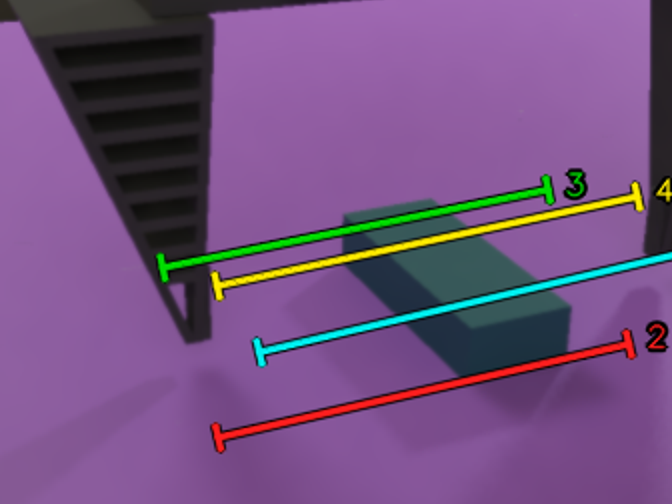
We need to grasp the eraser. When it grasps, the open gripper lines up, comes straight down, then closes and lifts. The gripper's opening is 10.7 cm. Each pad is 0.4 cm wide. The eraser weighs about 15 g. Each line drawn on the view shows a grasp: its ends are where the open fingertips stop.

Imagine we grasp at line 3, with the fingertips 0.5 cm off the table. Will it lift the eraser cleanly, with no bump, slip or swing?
No.
